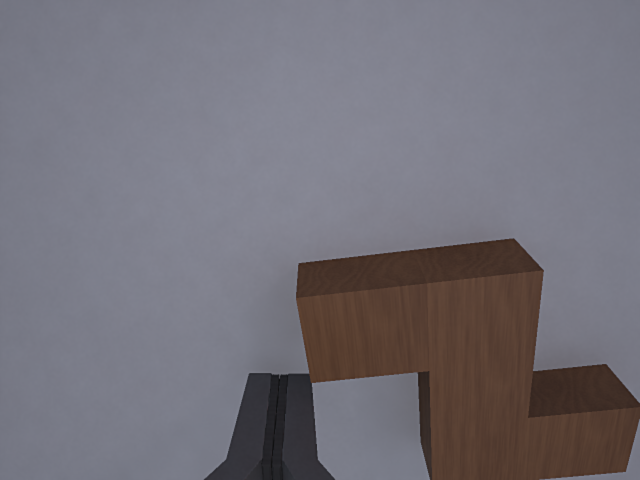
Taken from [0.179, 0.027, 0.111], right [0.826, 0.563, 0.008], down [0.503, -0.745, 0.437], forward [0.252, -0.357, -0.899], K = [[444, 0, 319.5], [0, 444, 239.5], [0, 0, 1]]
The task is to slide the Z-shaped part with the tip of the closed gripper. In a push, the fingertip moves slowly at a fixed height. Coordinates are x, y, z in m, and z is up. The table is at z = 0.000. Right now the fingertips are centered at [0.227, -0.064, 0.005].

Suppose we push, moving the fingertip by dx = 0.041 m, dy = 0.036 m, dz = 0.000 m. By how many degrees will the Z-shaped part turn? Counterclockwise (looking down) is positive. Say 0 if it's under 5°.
0

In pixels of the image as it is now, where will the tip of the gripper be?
[455, 368]

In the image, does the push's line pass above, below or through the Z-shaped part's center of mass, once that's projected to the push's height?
Through it

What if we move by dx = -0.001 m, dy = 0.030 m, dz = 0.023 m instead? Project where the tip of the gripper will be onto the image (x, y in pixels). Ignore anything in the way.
[334, 373]

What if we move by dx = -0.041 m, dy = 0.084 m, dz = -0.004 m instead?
[323, 69]
